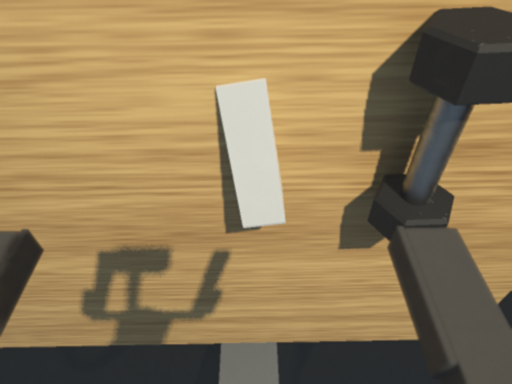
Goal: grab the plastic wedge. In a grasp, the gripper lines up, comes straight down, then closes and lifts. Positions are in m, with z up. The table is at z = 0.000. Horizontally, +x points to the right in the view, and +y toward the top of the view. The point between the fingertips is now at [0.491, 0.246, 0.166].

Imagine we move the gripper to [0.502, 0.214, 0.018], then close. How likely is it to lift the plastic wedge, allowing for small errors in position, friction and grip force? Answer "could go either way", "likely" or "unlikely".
unlikely

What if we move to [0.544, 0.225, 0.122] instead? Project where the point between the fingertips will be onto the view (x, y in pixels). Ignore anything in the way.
[357, 179]

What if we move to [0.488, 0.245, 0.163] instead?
[204, 231]
